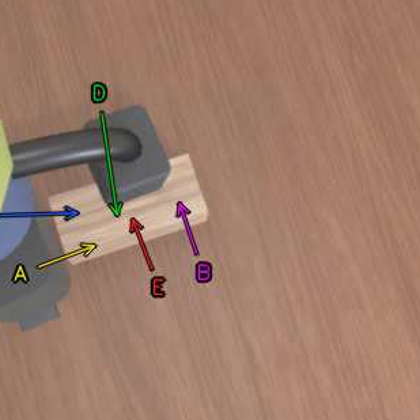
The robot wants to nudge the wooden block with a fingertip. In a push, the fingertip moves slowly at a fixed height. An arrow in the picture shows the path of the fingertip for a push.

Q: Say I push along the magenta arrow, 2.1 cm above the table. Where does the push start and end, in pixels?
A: From (196, 253) to (179, 203)

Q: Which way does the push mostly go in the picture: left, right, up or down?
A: up

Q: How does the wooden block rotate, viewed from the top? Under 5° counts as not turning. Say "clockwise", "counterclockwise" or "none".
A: counterclockwise
